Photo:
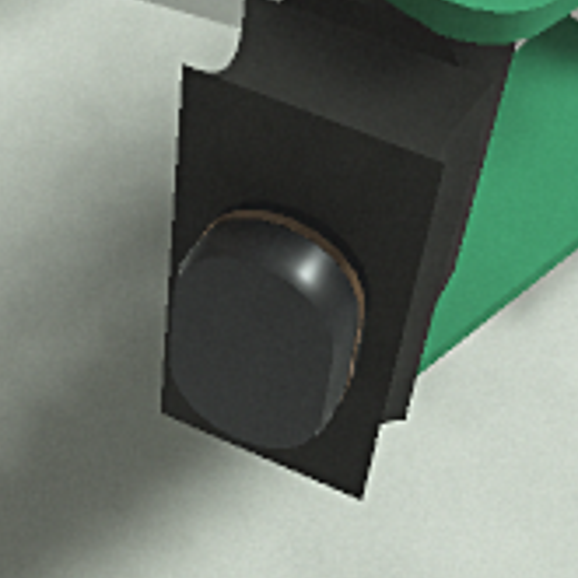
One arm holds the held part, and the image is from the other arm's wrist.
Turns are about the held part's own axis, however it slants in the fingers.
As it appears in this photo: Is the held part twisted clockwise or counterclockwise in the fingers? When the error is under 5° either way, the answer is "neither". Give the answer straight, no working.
Counterclockwise
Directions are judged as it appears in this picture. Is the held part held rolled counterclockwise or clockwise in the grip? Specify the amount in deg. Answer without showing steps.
Counterclockwise, 6°
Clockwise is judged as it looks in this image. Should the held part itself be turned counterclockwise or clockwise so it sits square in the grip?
Clockwise
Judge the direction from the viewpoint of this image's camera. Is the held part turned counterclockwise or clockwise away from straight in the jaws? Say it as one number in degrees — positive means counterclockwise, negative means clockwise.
6
